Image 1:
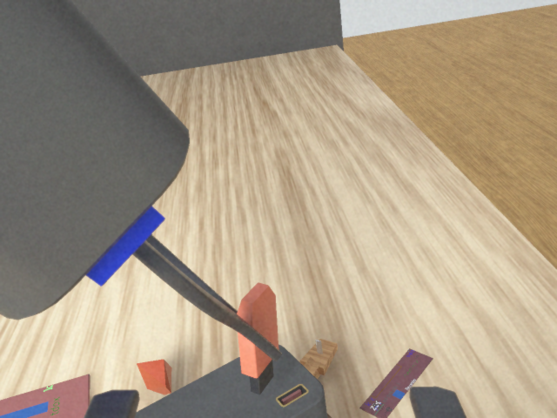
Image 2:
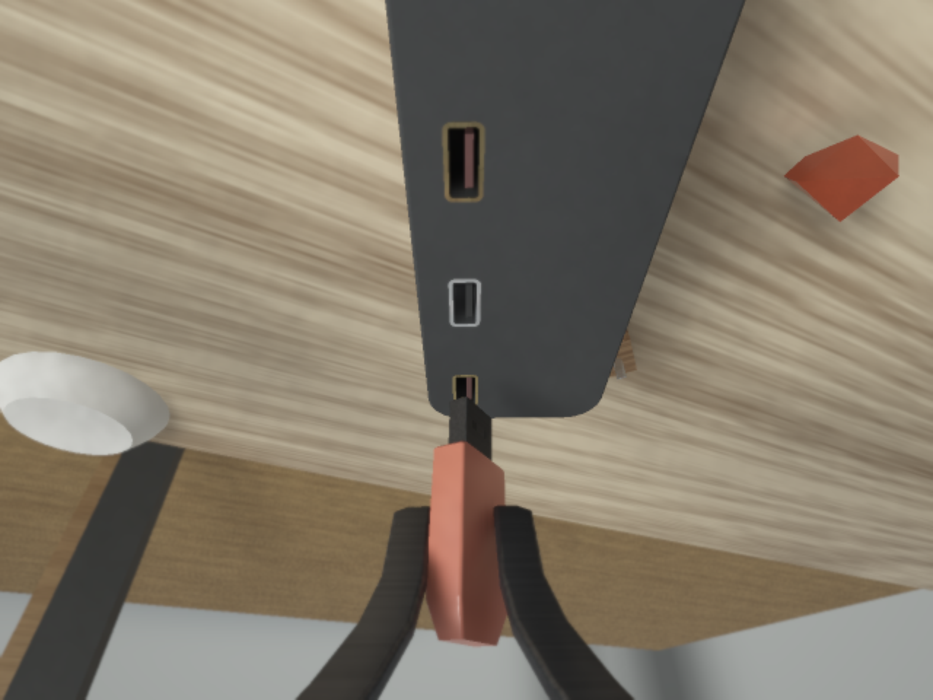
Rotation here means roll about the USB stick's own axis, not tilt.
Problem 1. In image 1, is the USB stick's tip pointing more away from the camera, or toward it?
away

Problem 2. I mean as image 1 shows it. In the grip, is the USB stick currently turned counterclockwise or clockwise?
counterclockwise

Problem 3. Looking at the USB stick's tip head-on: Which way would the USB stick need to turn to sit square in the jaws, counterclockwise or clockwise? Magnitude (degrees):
29° counterclockwise

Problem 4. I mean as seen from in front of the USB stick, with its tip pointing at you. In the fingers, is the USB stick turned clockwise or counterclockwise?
clockwise
